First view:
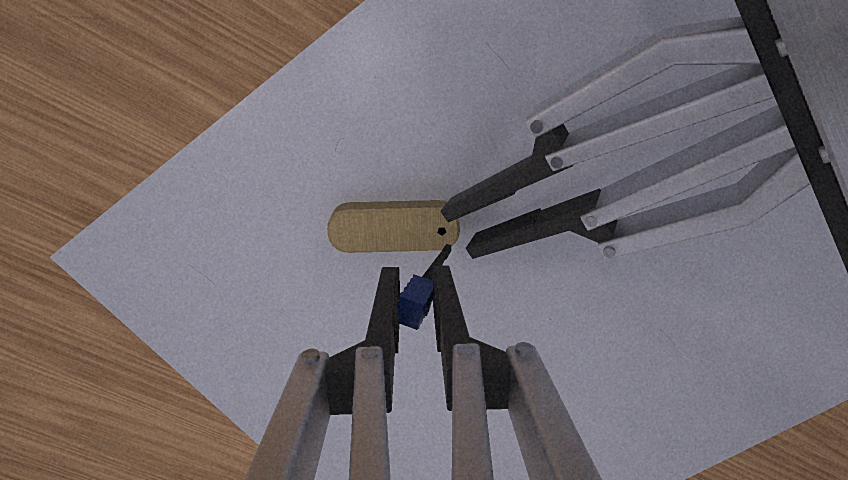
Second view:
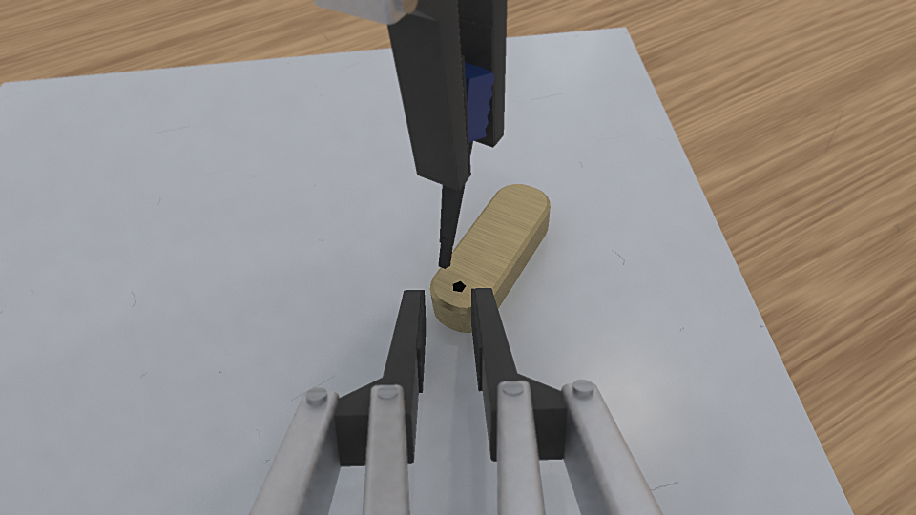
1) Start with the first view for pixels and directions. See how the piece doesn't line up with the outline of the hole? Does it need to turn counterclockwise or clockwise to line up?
counterclockwise
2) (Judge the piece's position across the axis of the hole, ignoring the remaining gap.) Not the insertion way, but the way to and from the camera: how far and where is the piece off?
4 mm too far from the camera
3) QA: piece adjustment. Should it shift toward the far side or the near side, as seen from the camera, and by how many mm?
Near side, 4 mm
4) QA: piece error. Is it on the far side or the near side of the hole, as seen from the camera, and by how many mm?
Far side, 4 mm
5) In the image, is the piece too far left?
No
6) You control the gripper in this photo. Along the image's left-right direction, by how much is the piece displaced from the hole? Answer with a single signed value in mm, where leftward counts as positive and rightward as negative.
-1 mm
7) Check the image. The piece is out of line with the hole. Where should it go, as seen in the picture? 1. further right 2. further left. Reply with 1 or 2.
2
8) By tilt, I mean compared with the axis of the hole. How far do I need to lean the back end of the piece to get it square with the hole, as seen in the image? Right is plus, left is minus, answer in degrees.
16°
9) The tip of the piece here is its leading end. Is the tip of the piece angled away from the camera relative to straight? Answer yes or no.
yes
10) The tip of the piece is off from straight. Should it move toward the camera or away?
toward
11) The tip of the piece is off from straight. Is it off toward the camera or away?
away
